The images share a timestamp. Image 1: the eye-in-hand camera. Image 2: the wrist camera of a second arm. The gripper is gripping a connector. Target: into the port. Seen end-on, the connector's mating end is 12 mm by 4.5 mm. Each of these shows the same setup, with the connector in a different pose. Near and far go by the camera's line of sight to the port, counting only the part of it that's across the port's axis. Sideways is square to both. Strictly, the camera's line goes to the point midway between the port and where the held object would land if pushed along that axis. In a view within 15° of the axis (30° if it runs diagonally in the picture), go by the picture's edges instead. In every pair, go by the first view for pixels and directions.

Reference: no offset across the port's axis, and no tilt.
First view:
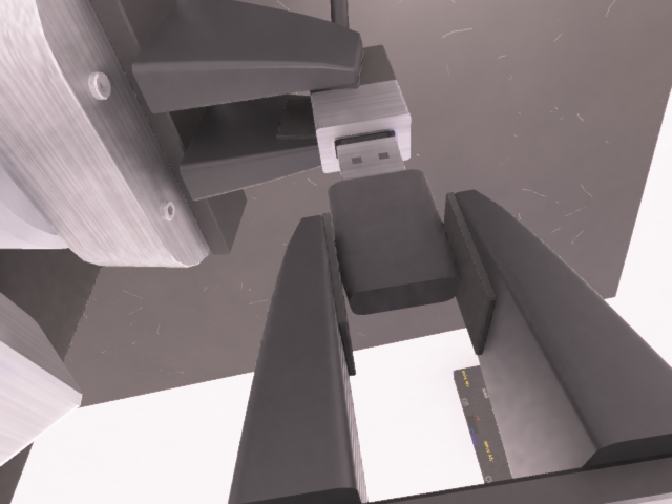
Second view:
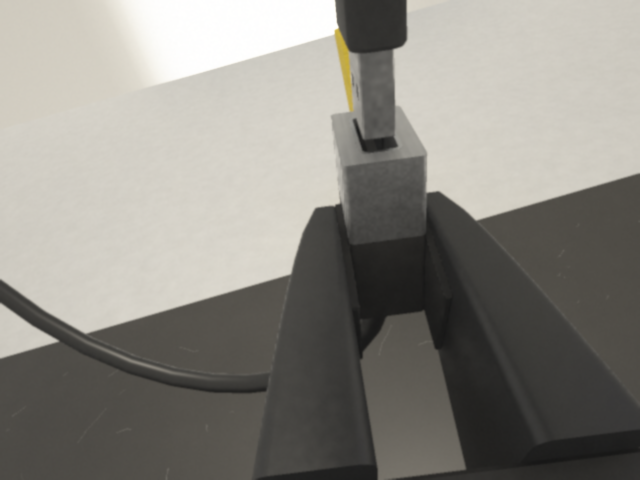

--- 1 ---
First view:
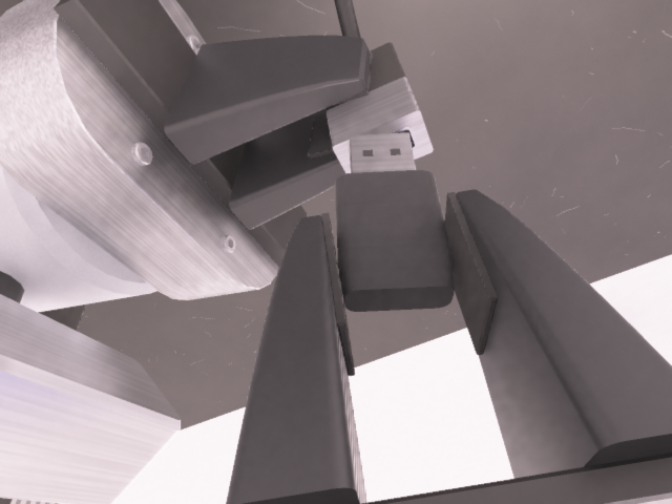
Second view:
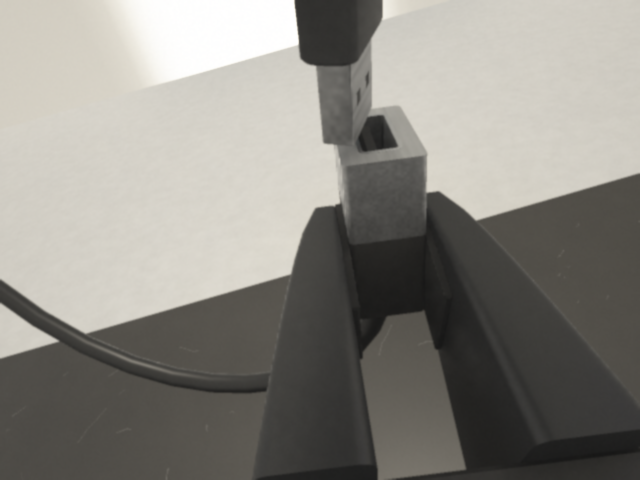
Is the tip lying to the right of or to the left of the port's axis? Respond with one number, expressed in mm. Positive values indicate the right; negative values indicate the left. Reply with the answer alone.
-1
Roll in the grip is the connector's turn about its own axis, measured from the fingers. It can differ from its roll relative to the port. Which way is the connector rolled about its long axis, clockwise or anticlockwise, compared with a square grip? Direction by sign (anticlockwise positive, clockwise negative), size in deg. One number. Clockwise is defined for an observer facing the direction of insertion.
-4
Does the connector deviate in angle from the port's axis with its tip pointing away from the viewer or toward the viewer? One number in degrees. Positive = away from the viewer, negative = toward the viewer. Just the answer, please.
-2
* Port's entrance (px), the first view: (383, 149)
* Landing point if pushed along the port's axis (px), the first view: (377, 136)

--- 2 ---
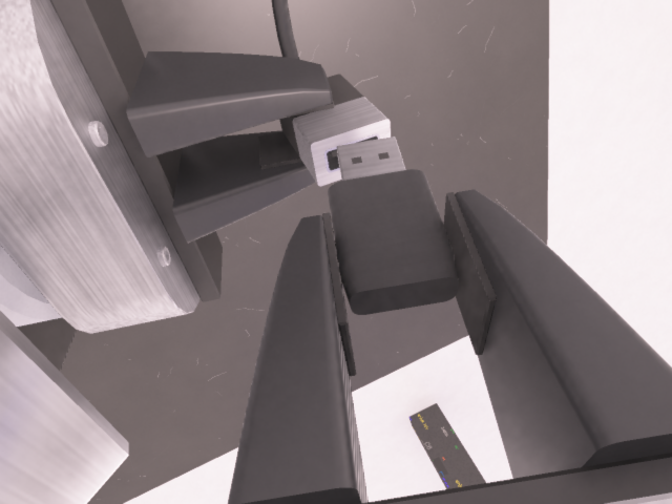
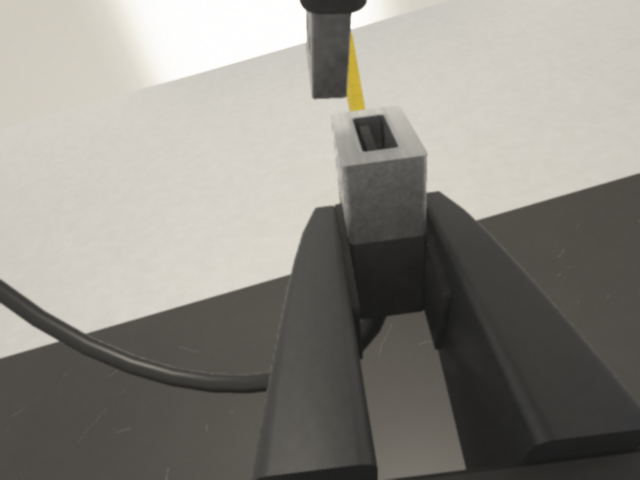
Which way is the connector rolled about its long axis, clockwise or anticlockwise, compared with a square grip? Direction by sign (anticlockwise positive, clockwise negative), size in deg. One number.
0
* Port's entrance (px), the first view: (353, 153)
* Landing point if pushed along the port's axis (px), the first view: (348, 129)

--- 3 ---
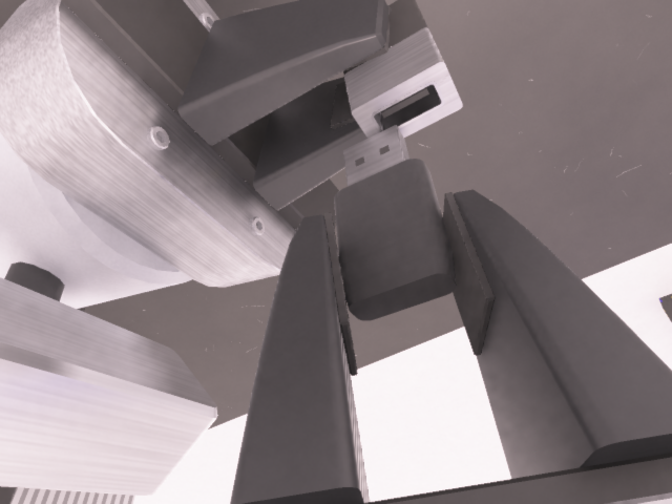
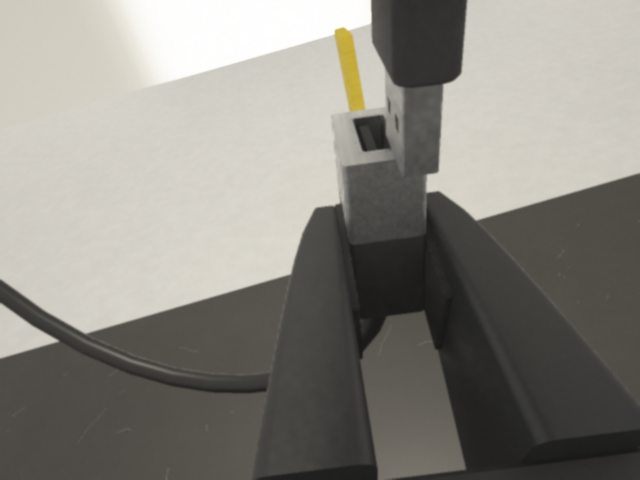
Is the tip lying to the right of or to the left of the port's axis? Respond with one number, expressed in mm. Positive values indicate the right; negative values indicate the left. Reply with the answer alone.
-8
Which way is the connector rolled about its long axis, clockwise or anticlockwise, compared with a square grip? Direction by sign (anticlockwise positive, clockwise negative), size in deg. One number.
+23
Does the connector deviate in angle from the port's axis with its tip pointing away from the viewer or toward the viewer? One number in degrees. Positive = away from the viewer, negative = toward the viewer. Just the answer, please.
-1
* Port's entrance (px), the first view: (407, 109)
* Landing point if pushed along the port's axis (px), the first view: (373, 143)

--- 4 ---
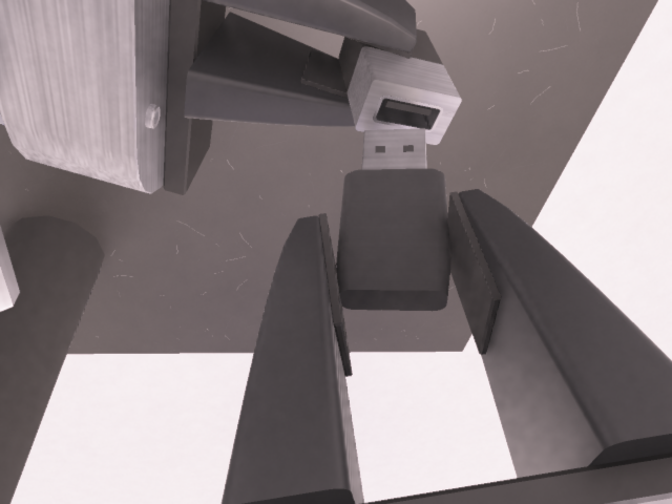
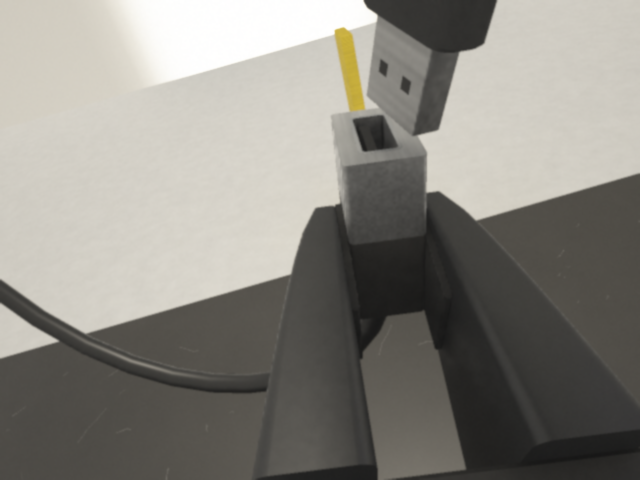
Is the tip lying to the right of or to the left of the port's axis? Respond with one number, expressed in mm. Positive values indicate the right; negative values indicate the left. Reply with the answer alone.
-4
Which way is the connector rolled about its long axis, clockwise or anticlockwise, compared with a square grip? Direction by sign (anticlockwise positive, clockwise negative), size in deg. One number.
+1
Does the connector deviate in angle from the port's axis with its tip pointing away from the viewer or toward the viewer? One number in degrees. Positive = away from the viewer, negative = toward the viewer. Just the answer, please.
-2
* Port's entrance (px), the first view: (408, 114)
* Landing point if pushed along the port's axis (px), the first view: (391, 127)

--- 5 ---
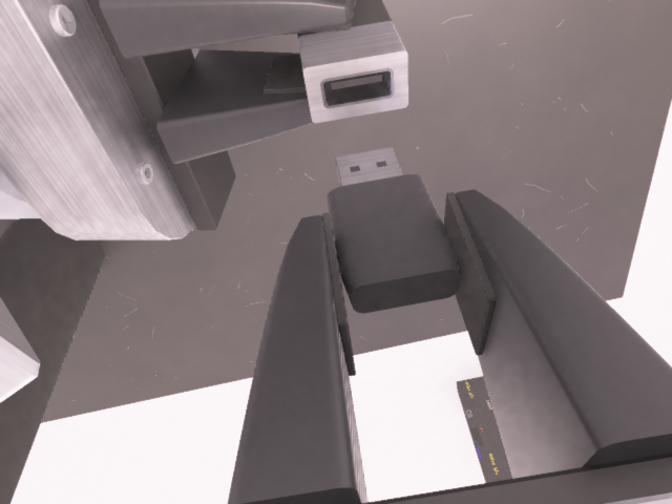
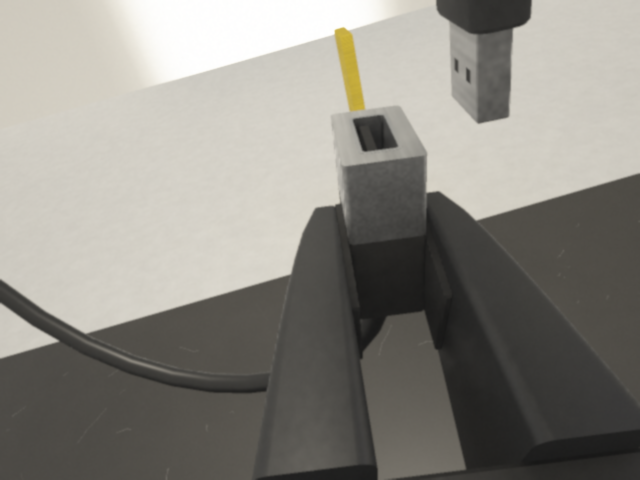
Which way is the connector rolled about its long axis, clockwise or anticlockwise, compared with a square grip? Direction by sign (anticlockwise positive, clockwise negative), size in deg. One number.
0
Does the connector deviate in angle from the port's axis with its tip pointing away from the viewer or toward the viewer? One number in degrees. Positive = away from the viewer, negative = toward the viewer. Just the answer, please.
+4
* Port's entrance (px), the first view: (357, 88)
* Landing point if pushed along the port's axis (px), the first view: (362, 155)
